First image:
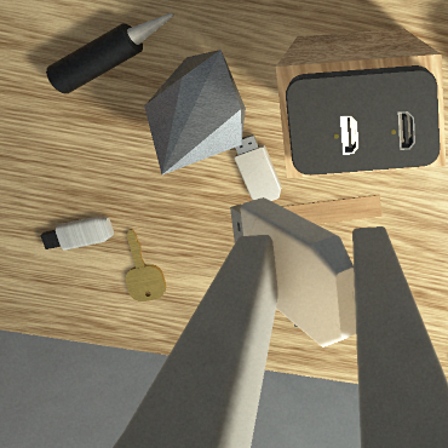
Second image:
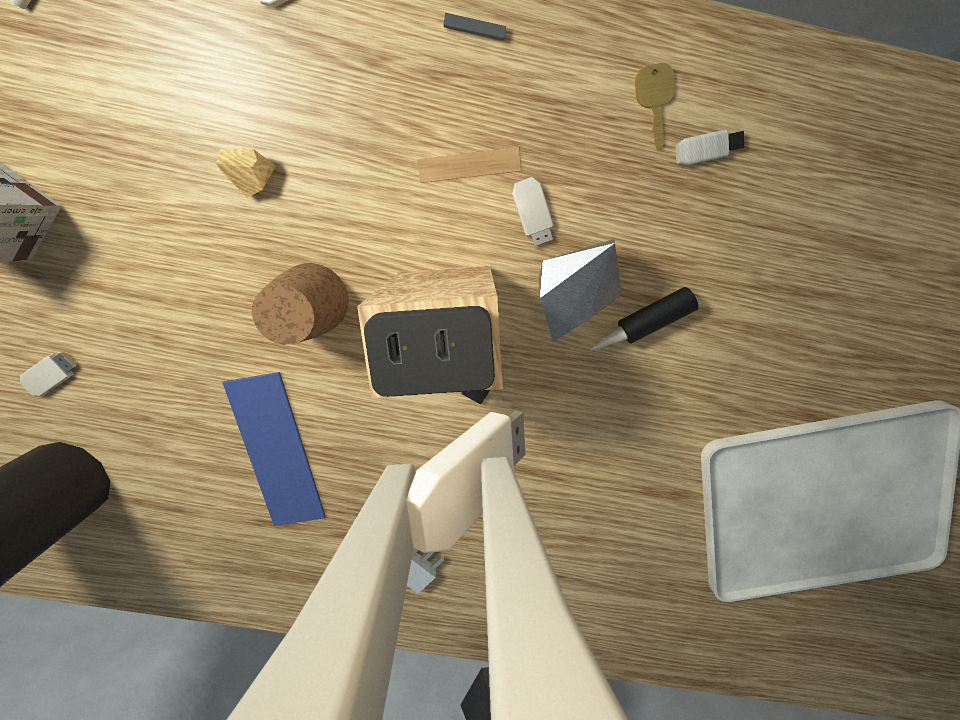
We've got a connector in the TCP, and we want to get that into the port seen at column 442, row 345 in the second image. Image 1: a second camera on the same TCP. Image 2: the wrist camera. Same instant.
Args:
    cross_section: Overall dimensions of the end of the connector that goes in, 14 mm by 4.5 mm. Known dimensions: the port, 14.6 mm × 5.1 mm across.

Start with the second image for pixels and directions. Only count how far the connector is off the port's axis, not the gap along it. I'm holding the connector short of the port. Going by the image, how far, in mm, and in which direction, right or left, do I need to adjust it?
28.7 mm, left

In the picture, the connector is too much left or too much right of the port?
Too much right

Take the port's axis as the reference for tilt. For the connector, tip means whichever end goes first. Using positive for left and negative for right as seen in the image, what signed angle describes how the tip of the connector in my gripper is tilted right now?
-33°

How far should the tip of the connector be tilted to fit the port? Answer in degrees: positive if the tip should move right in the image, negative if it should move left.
-33°

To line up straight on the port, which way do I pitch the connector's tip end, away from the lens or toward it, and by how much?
Away from the lens, 7°

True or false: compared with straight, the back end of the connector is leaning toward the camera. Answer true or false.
false

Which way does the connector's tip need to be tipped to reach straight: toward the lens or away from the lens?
Away from the lens, by 7°.
